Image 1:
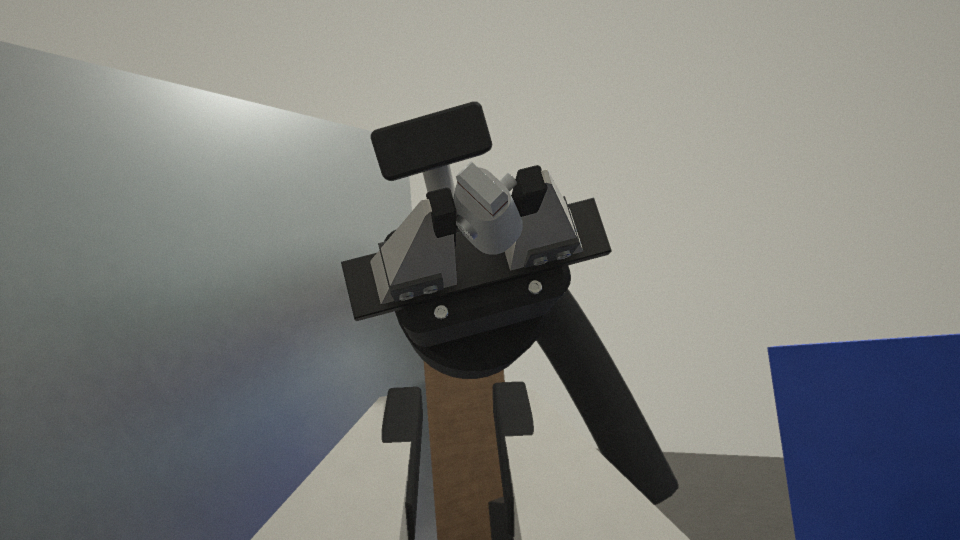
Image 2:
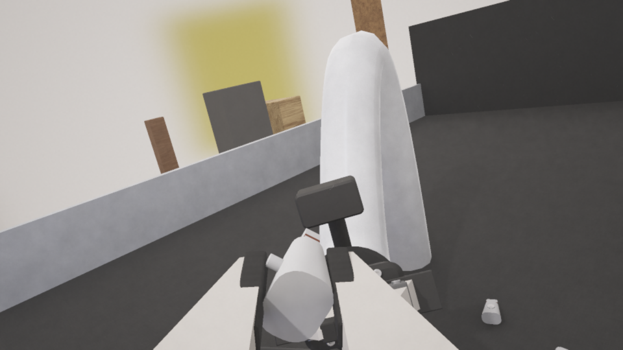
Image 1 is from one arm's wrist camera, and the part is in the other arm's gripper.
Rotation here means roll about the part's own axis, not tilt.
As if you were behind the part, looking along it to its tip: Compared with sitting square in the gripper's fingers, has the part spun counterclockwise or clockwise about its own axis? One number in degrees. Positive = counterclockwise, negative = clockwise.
-29.7

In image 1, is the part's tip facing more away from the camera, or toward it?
Toward

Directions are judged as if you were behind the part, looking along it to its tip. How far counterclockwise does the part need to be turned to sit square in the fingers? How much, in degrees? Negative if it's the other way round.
29.7
